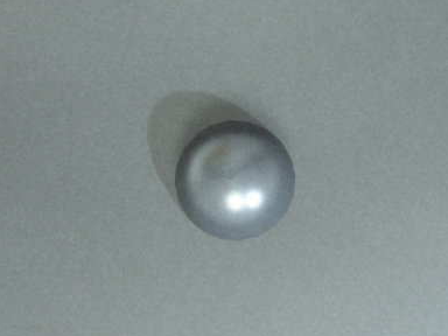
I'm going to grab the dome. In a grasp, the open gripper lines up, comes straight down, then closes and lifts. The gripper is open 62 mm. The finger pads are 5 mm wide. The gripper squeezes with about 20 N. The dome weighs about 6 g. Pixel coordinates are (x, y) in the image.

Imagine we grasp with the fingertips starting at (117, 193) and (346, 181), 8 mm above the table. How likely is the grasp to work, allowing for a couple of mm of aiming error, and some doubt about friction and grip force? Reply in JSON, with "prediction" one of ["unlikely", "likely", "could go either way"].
{"prediction": "could go either way"}
